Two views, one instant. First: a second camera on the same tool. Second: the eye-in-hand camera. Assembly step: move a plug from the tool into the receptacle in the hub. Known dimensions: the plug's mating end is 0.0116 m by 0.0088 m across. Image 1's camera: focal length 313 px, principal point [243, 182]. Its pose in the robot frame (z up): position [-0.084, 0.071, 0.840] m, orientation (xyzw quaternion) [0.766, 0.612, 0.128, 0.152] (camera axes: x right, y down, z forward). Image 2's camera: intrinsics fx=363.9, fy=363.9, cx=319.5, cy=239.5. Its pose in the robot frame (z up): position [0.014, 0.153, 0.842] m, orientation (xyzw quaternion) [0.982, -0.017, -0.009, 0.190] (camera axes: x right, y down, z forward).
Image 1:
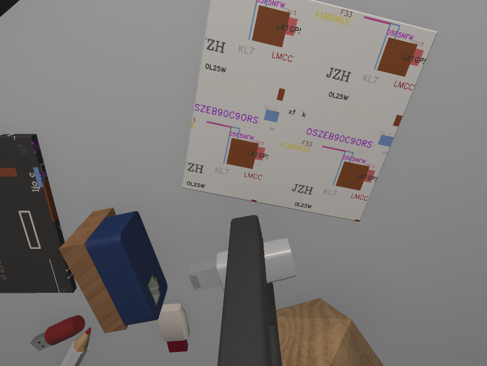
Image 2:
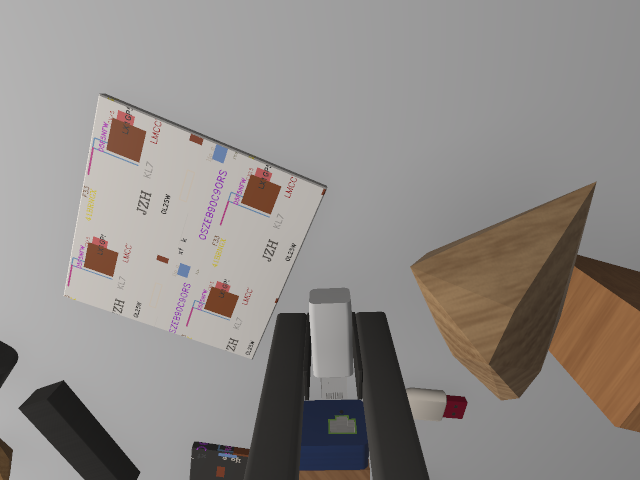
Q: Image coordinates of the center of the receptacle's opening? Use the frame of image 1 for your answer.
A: [154, 290]
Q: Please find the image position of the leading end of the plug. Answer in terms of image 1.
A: [191, 278]
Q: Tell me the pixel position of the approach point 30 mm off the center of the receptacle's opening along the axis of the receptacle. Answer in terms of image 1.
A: [210, 279]
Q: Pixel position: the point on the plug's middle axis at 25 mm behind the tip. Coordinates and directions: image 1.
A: [239, 268]
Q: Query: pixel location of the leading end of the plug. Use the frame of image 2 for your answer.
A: [334, 394]
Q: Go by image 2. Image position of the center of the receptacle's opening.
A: [342, 426]
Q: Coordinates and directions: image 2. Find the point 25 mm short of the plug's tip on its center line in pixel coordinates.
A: [332, 349]
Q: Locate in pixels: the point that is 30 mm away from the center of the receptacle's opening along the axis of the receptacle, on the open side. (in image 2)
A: [341, 377]
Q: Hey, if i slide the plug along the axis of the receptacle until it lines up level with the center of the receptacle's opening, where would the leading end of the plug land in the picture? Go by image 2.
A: [335, 428]
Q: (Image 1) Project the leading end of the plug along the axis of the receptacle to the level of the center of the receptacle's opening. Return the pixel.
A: [151, 286]
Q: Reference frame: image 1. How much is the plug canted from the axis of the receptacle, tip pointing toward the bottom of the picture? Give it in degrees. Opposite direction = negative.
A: 2
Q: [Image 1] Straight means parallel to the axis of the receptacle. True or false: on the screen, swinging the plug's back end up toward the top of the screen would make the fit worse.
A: True
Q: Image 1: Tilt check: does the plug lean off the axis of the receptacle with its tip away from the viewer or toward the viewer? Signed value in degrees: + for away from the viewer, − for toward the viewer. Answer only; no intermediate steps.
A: -1
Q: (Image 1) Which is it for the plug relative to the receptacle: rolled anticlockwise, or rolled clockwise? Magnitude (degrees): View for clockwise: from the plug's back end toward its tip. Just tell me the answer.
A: 0°
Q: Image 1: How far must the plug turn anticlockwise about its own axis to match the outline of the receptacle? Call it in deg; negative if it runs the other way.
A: 0
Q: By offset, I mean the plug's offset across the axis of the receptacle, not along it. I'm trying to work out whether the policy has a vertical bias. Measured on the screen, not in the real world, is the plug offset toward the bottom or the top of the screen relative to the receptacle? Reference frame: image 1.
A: Top
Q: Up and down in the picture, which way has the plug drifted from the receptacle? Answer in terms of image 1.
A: Up
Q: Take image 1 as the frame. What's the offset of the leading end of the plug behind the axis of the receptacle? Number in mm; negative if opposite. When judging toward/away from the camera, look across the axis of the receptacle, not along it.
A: -2.8
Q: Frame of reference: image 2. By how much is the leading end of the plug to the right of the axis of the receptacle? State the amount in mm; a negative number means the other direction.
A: -3.3
